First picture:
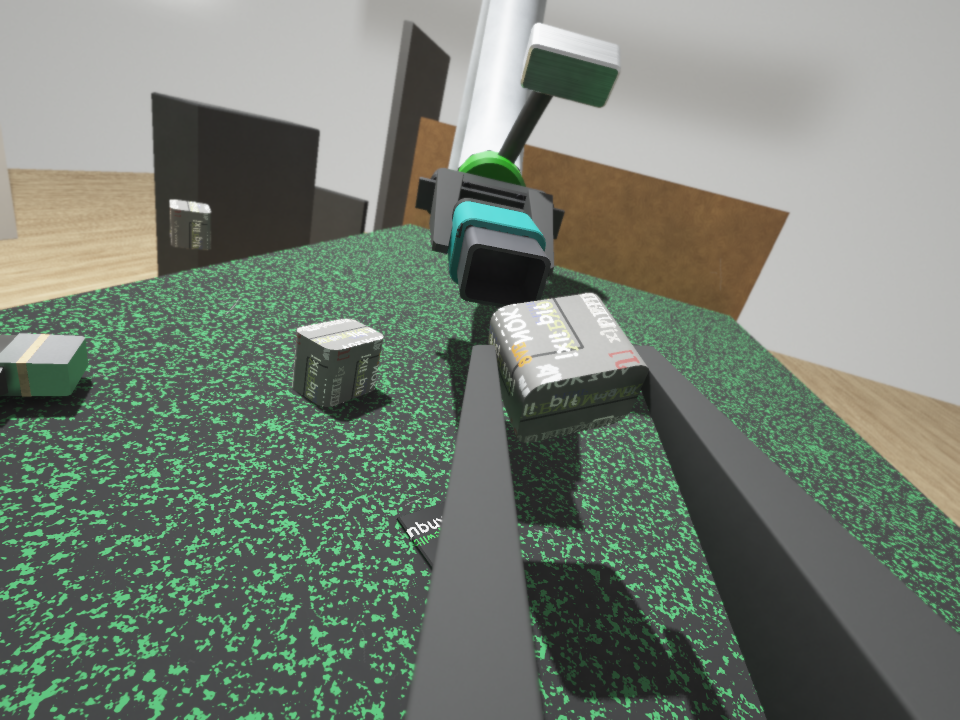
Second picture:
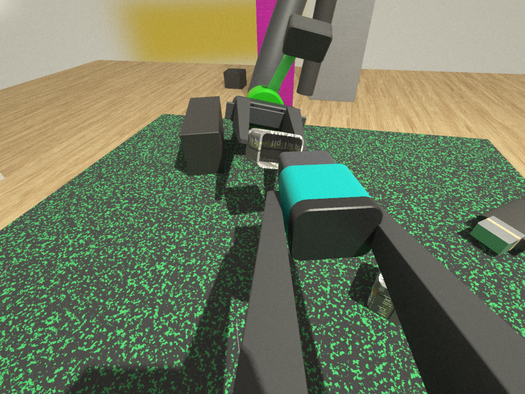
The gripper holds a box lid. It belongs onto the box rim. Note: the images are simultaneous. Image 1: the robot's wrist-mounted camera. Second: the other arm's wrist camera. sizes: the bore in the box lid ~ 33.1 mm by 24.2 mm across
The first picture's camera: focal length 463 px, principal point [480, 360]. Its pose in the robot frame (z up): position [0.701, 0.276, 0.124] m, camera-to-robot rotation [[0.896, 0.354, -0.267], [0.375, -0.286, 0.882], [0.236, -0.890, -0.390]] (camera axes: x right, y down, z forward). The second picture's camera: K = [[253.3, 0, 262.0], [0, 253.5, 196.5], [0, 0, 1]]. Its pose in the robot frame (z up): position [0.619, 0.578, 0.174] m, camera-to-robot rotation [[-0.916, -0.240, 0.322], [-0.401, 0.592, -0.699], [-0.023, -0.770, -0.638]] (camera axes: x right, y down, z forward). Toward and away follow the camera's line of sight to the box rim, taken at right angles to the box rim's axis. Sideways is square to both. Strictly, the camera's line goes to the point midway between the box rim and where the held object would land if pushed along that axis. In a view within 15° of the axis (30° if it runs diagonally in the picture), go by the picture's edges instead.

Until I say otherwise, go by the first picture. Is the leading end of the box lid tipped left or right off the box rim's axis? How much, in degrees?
4° left

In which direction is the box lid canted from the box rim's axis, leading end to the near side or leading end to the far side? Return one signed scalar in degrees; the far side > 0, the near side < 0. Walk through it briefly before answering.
If it were straight, the box lid would be seen about 30° from end-on
It's seen about 50° from end-on
Its tail end leans 50 - 30 = 20° to the far side, so its leading end points to the near side
=> -20

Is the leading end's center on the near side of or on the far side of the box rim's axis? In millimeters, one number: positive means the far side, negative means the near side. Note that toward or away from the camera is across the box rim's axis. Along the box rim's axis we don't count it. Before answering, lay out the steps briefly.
The first picture: leading end at [542, 331], box rim at [504, 279]
The second picture: leading end at [281, 151], box rim at [302, 167]
Let g be the gap along the axis, d the offset away from the first picture's camera, and s the offset to the right in the first picture
s ≈ 5.2 mm
In the first picture it looks 19.8 mm out along the axis: 0.37 g + 0.93 d - 0.04 s = 19.8
In the second picture it looks 18.1 mm out along the axis: 0.51 g - 0.4 d + 0.76 s = 18.1
Solving: g = 34.0 mm, d = 8.0 mm
=> 8.0

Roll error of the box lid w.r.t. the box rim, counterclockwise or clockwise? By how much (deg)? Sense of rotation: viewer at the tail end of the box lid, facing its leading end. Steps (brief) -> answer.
Across its leading end, its midline runs from [487, 340] to [593, 323]
Matched to the box rim, that would run from [490, 331] to [589, 331]
So it's rolled about 12° counterclockwise
=> 12° counterclockwise

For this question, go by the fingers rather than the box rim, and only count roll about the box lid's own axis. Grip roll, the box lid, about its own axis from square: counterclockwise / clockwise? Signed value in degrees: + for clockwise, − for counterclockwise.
2
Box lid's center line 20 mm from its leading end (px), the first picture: [566, 377]
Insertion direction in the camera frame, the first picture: [-0.08, -0.50, 0.86]
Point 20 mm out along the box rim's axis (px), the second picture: [296, 154]
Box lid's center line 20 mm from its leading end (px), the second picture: [271, 148]
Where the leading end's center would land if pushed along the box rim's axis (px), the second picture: [288, 173]
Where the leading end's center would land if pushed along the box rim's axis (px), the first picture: [524, 291]

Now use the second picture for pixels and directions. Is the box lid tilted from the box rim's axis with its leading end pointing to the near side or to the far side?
Near side

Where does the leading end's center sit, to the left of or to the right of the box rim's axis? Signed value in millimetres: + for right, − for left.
-9.5
